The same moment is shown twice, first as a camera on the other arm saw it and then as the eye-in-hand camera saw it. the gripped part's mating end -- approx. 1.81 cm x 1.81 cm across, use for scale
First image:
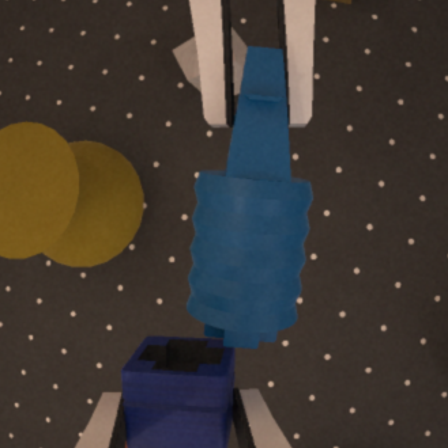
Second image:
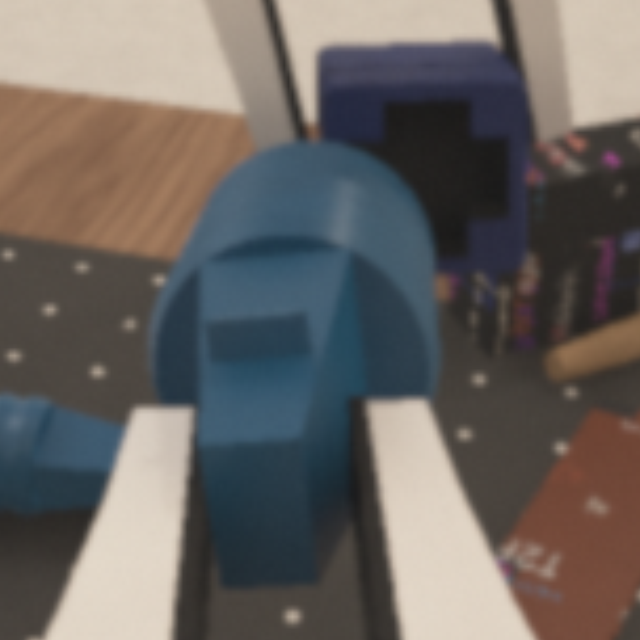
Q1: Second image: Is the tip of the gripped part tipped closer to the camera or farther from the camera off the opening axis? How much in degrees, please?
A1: 4.1° farther
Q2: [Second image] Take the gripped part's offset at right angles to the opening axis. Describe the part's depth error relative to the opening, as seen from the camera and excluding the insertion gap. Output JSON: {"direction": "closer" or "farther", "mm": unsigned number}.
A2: {"direction": "farther", "mm": 3.5}
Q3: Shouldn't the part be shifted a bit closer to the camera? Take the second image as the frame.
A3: Yes
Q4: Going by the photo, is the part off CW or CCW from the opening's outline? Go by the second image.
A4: It's off 5.6° CCW.
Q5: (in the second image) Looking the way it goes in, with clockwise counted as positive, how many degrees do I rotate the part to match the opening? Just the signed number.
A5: +5.6
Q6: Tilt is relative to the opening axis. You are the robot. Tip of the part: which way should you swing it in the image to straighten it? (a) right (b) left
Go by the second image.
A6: b
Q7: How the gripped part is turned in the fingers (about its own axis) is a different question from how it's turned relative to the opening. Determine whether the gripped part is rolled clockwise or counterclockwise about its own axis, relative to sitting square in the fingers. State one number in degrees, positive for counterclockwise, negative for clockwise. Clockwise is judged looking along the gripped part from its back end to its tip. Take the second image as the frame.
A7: 5.4
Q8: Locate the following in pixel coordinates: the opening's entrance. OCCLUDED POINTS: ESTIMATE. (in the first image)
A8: [181, 354]
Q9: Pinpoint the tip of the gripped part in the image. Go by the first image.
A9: [239, 333]
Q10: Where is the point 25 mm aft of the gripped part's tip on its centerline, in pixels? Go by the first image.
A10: [249, 238]
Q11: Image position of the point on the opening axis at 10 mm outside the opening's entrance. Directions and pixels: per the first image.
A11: [180, 316]
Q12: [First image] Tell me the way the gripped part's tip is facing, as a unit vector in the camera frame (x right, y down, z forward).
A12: [-0.05, 0.95, 0.31]
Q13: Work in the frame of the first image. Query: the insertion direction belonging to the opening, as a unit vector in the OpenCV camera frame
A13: [0.03, 0.97, 0.24]
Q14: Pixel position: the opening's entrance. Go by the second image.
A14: [426, 181]
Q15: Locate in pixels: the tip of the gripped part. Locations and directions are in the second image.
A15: [315, 246]
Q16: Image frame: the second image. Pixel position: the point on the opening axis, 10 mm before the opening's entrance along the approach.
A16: [436, 207]
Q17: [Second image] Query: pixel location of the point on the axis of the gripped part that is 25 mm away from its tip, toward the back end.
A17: [301, 316]
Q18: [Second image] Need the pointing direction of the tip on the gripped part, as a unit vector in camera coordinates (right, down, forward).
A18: [0.14, -0.17, 0.98]
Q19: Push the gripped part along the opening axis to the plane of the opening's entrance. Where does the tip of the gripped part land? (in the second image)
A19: [314, 235]
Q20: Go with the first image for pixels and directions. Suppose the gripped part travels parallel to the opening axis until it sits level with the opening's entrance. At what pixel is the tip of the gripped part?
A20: [239, 347]
